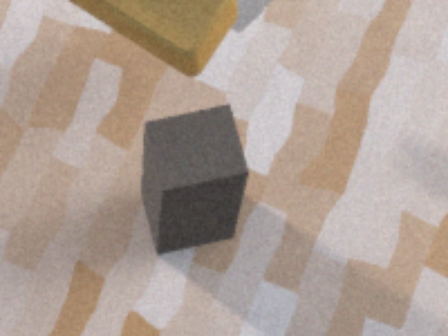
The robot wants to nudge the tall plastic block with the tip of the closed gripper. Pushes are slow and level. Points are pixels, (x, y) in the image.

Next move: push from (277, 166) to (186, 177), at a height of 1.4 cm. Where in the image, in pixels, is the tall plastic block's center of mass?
(191, 183)

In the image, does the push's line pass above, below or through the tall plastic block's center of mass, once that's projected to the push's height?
Above it

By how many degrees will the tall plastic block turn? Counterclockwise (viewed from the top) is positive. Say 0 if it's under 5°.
45
